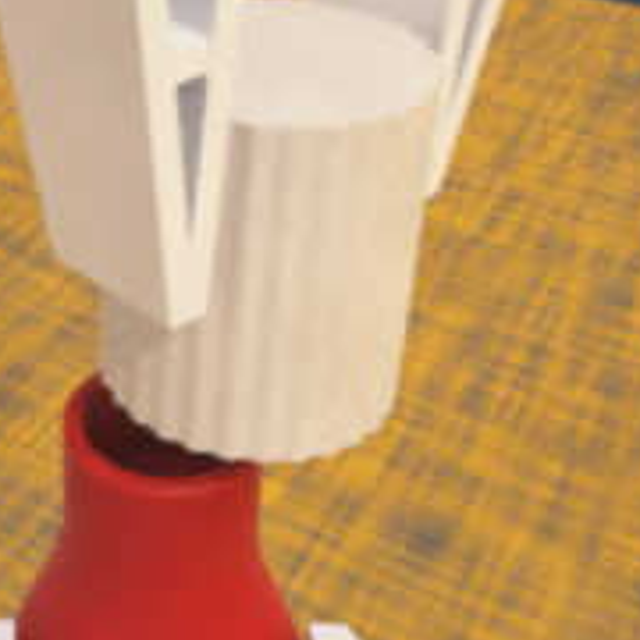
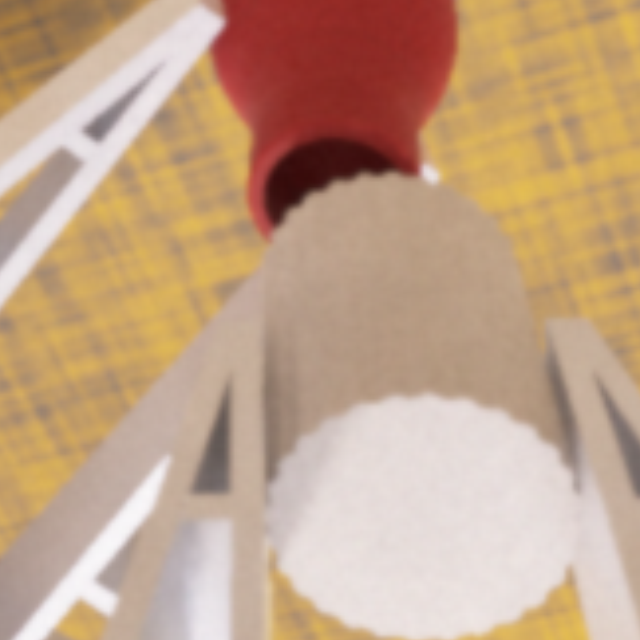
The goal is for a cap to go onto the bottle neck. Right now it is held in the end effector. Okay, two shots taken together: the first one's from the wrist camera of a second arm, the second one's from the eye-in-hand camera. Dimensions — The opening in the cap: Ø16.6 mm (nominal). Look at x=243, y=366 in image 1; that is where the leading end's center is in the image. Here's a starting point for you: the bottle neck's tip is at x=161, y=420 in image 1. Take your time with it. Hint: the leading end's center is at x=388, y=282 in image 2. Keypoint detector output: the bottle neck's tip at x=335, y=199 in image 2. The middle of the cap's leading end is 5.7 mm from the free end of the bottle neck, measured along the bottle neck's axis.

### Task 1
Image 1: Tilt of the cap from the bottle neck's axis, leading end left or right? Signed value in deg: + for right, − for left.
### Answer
-1
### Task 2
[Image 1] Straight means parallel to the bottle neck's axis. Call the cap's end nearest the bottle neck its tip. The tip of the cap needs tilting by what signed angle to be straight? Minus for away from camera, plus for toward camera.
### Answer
-2°
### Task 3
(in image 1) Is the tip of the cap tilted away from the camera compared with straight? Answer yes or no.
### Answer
no
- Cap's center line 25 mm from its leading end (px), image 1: x=270, y=67
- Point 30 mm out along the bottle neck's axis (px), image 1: x=170, y=82
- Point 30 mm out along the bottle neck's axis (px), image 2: x=341, y=457
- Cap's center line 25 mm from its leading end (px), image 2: x=421, y=512
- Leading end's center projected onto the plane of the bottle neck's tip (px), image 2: x=385, y=240
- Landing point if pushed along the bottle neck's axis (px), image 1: x=240, y=424
